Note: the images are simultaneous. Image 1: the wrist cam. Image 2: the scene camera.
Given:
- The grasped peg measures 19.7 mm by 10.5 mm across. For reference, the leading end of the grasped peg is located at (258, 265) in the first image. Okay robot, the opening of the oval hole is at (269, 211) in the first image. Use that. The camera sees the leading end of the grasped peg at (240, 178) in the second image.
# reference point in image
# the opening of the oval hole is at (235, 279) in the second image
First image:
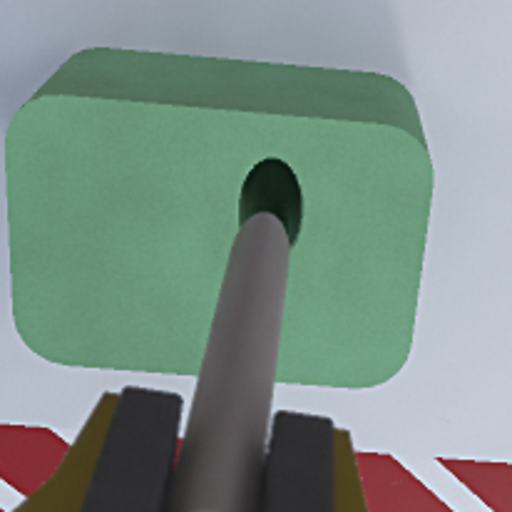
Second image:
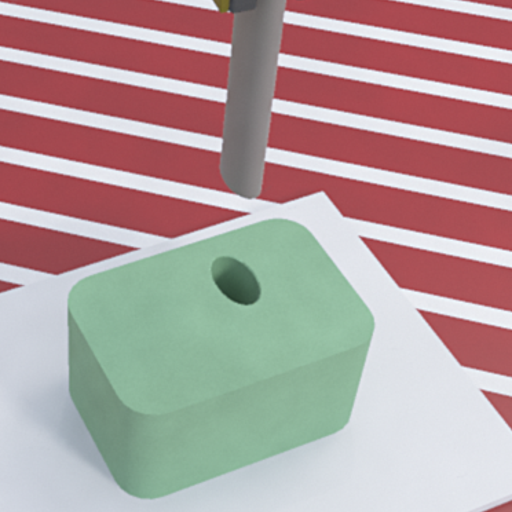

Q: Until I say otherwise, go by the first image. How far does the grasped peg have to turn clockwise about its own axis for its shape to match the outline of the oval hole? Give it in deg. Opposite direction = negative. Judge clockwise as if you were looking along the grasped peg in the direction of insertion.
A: -5.3
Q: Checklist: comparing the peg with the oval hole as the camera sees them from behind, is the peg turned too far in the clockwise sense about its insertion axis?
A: Yes
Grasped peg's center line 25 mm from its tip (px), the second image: (247, 113)
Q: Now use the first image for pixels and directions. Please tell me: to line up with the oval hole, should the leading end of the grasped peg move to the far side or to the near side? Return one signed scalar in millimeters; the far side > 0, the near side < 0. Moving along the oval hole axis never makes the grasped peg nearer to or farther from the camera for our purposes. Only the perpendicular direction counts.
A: 4
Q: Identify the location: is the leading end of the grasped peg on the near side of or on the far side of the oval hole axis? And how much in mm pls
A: 4 mm to the near side
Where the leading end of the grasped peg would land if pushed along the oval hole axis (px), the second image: (228, 270)
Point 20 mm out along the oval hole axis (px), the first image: (264, 246)
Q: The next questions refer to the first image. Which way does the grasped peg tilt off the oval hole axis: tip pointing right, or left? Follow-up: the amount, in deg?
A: 0.7 degrees right
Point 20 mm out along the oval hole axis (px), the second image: (241, 235)
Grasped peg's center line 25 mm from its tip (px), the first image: (247, 325)
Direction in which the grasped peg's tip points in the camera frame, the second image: [0.02, 0.62, 0.78]
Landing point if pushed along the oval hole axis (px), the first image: (269, 191)
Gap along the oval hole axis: 40 mm
